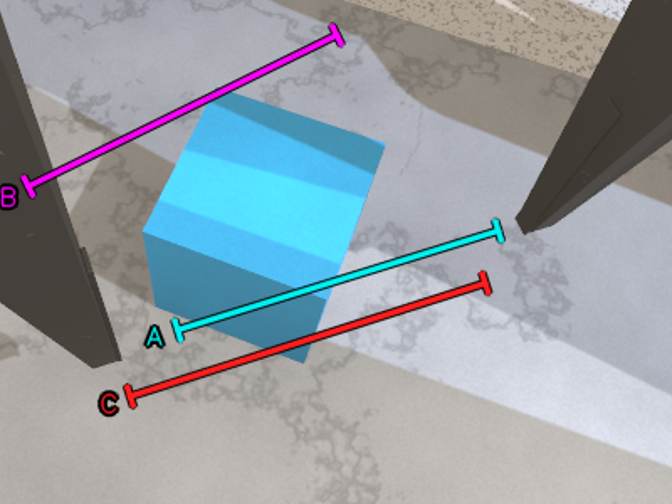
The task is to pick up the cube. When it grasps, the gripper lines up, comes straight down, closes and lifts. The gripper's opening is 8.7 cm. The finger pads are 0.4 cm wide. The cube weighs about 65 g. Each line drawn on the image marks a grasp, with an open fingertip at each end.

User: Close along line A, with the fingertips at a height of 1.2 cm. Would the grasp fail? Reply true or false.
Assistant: true
